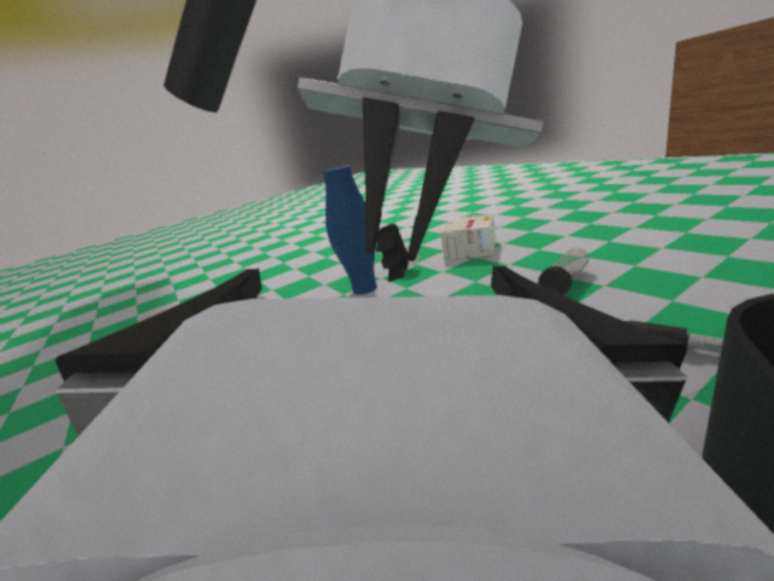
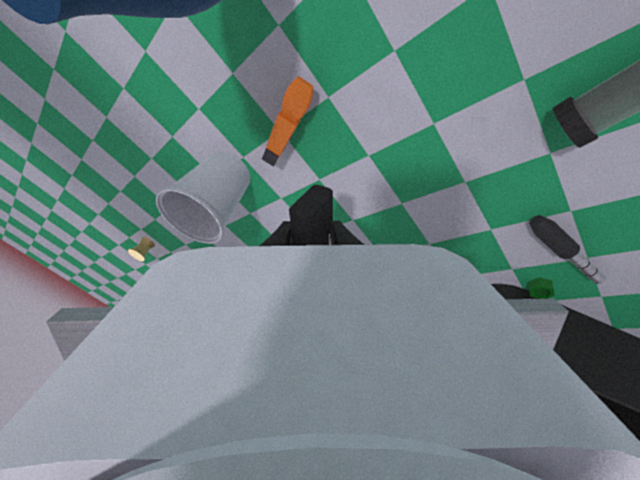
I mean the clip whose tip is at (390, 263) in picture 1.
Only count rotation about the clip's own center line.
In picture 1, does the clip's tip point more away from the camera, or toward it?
toward
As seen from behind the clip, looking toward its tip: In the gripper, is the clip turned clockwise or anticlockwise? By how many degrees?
clockwise, 31°
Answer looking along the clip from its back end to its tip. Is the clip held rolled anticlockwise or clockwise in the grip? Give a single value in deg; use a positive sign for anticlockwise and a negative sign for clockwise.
-31
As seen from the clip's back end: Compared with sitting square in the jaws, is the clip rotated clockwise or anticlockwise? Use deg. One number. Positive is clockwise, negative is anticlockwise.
31
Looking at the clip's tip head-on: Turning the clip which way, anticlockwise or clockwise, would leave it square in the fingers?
clockwise
